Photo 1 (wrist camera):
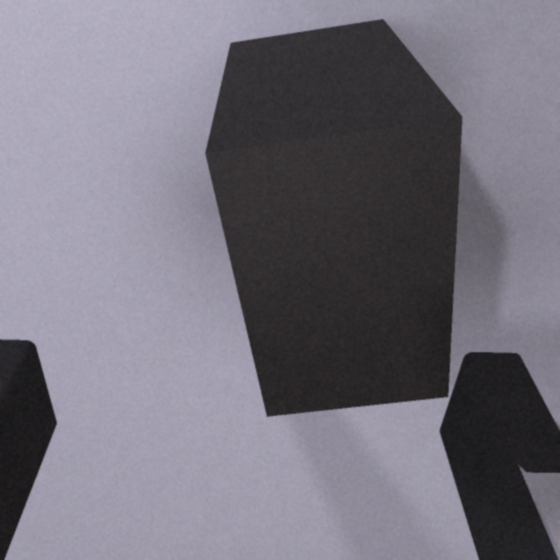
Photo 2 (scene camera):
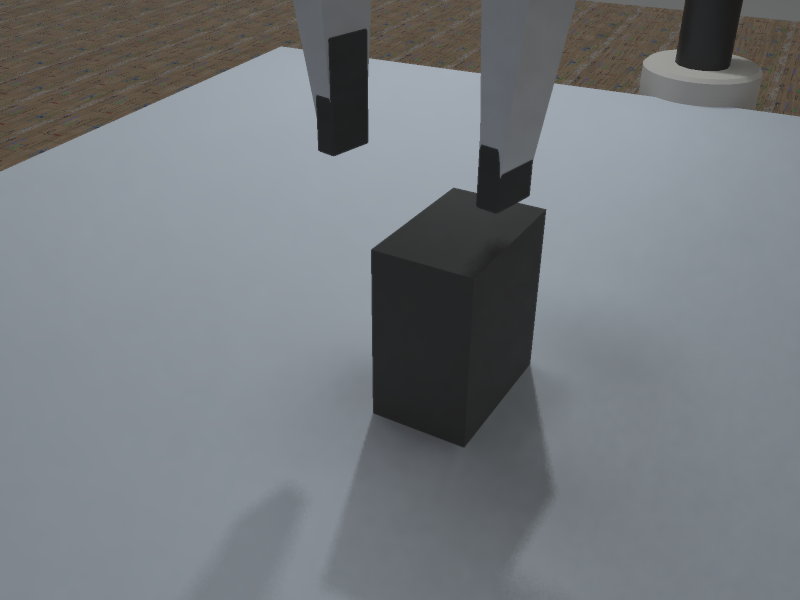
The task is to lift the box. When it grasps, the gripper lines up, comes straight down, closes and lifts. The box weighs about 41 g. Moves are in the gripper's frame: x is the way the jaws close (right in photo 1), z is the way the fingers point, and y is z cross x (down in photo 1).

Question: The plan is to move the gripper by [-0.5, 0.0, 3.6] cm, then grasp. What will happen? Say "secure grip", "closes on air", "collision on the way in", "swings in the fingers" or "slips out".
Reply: collision on the way in

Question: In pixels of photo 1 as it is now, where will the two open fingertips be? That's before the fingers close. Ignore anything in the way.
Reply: [77, 255] and [382, 265]

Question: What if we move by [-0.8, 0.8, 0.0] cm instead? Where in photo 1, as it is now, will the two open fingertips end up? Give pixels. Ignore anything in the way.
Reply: [5, 416] and [391, 424]

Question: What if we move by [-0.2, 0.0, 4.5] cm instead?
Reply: [103, 236] and [389, 245]

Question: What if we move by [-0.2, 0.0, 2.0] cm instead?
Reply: [73, 305] and [411, 315]
